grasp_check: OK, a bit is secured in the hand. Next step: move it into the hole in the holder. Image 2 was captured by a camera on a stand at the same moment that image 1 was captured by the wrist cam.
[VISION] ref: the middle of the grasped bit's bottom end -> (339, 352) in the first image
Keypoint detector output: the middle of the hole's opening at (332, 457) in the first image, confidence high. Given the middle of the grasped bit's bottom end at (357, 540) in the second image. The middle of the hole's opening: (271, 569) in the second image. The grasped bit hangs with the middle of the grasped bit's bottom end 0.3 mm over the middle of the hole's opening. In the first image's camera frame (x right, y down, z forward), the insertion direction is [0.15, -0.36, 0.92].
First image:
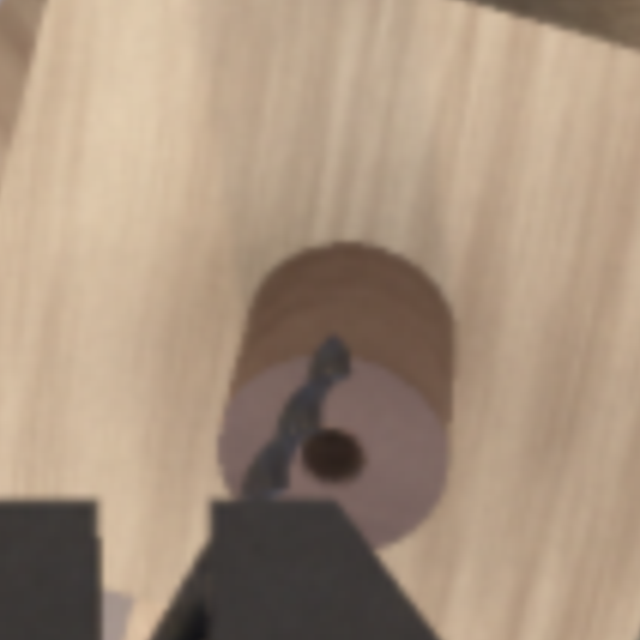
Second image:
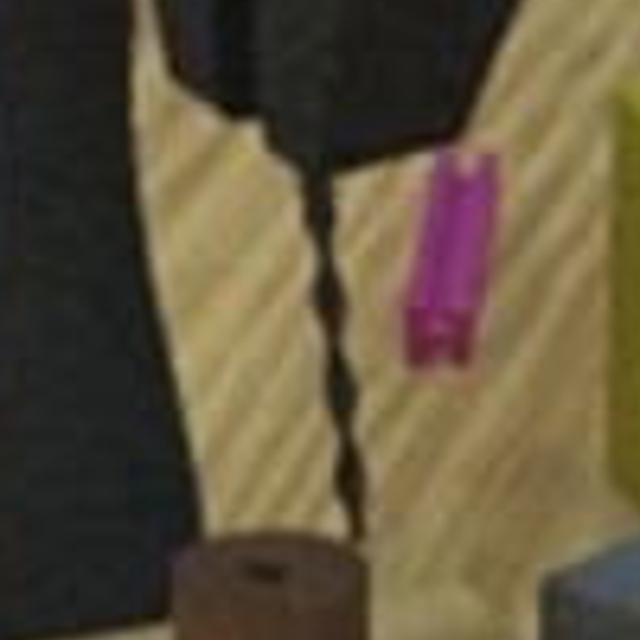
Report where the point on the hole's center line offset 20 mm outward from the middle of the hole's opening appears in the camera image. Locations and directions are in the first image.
(308, 607)
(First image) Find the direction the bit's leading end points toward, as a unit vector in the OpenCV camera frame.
[0.33, -0.34, 0.88]
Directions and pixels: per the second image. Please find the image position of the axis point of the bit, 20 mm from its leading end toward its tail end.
(332, 324)
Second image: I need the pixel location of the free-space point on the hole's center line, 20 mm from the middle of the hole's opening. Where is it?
(268, 360)
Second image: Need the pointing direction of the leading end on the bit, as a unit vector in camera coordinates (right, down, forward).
[0.11, 0.88, 0.46]
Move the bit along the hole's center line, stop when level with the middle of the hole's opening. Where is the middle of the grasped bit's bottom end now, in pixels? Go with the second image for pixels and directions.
(357, 544)
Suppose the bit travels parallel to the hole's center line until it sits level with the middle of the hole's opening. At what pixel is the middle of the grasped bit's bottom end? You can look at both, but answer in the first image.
(340, 350)
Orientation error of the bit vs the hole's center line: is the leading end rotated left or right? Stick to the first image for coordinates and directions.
right
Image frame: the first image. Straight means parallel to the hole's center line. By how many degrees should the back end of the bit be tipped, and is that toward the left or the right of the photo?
11°, toward the right.
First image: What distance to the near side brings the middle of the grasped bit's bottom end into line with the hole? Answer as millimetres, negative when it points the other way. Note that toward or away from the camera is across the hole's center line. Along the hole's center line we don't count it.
-9.6
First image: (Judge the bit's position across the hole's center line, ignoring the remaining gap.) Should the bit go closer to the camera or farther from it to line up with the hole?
Farther
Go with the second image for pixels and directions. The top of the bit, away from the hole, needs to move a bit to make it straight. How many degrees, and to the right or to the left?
6° to the right
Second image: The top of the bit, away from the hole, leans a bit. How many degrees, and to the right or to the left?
6° to the left
